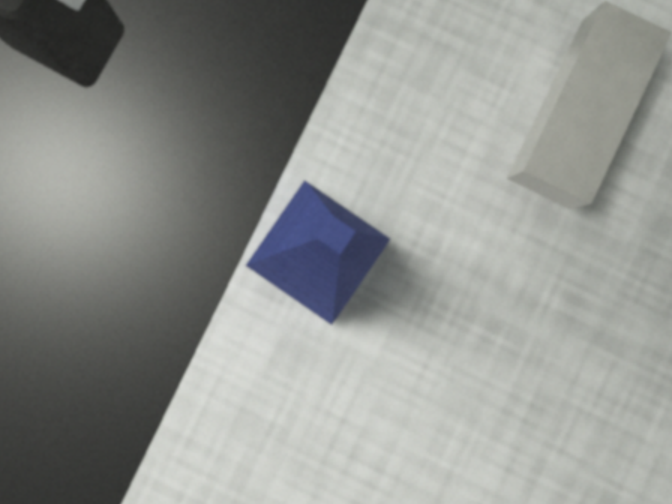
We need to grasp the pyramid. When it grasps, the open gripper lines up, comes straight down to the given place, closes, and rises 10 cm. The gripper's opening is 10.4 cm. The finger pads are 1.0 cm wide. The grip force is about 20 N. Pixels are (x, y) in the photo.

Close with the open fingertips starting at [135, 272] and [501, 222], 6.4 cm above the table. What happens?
It's held firmly, and lifts cleanly.
